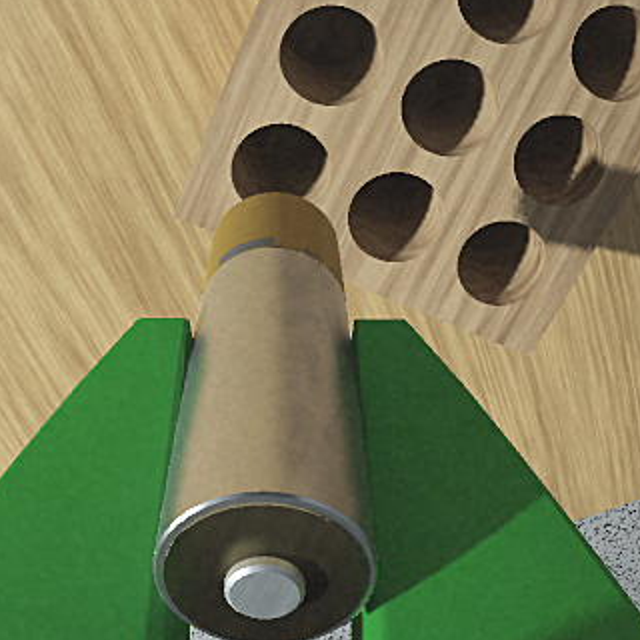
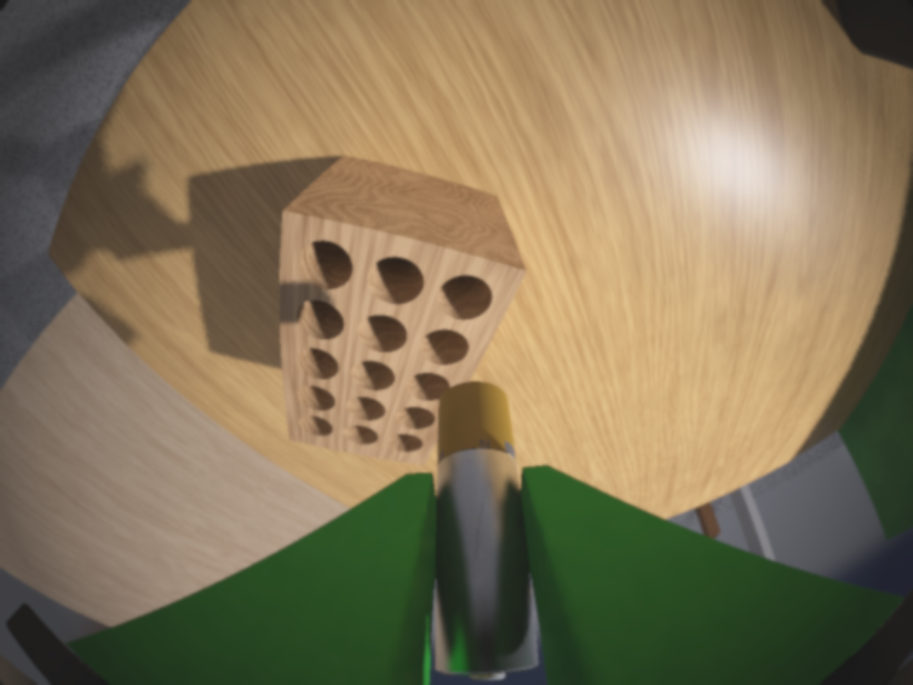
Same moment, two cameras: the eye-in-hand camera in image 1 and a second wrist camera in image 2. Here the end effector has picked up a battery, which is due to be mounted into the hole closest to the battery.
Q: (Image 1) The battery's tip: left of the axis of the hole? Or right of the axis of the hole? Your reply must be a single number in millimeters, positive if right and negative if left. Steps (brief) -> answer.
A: Leading end at (275, 250), hole at (280, 171)
Gap along the axis ≈ 34.5 mm
Pushed straight in, it lands at (280, 161)
Its miss has a component of 0.7 px left
Scale that way ≈ 6.65 px/mm
Offset = 0.7 / 6.65 = 0.1 mm
Answer: -0.1
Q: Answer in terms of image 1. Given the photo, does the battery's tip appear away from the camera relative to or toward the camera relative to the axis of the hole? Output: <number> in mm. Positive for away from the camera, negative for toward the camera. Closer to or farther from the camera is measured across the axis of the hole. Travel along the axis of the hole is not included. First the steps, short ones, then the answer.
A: Image 1: leading end at (275, 250), hole at (280, 171)
Image 2: leading end at (473, 403), hole at (464, 298)
Let g be the gap along the axis, d the offset away from image 1's camera, and s the offset to the right in image 1
s ≈ -0.1 mm
In image 1 it looks 8.9 mm out along the axis: 0.3 g + 0.95 d = 8.9
In image 2 it looks 21.2 mm out along the axis: 0.58 g - 0.81 d - 0.06 s = 21.2
Solving: g = 34.4 mm, d = -1.5 mm
Answer: -1.5
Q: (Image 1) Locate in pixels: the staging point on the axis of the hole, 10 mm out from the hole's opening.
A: (279, 192)
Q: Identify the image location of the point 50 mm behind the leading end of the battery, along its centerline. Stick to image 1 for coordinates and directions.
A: (264, 580)
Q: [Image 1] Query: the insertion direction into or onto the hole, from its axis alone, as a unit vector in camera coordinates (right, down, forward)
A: [0.03, -0.55, 0.84]
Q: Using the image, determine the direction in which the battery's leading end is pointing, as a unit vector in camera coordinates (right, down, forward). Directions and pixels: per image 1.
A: [0.01, -0.56, 0.83]
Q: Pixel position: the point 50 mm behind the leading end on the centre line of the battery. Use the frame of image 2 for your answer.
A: (487, 670)
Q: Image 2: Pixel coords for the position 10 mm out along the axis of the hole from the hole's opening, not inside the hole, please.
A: (466, 321)
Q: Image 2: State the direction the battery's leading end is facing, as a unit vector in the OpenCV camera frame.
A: [-0.02, -0.67, 0.74]
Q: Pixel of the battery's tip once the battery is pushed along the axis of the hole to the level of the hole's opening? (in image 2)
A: (465, 303)
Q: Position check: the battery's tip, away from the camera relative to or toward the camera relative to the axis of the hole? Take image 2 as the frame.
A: away
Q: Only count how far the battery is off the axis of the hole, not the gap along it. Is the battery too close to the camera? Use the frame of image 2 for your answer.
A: No.
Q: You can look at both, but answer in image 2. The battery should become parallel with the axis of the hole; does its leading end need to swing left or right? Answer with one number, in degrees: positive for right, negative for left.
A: -1
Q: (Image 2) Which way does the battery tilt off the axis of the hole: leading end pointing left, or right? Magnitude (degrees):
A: right, 1°
